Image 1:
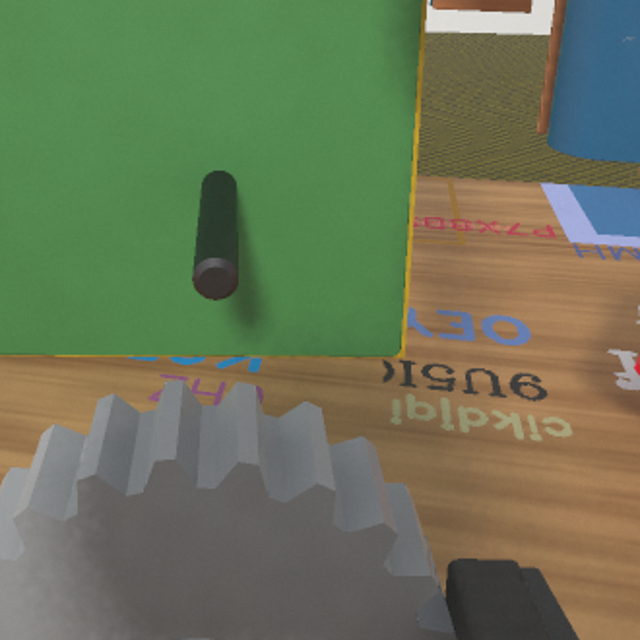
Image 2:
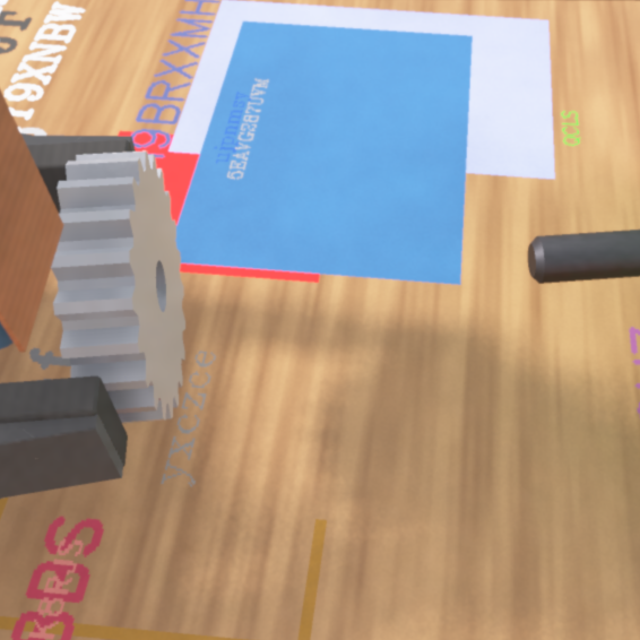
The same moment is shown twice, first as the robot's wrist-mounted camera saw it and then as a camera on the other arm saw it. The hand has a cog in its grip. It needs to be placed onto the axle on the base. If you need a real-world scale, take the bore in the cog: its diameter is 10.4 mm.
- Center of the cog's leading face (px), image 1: x=203, y=575
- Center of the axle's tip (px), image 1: x=215, y=282
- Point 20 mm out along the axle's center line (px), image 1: x=213, y=332
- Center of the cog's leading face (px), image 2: x=161, y=286
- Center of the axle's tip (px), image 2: x=531, y=260
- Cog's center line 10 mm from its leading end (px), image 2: x=110, y=289
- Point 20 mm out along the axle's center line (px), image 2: x=435, y=267
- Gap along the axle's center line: 75 mm
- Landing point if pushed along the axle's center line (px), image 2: x=531, y=260
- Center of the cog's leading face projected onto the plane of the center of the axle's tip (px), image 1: x=215, y=282

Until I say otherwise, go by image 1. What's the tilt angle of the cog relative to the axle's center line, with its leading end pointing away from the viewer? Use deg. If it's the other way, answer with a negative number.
0

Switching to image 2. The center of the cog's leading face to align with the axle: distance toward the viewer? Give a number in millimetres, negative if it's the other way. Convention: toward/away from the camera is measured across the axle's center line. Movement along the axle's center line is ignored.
0
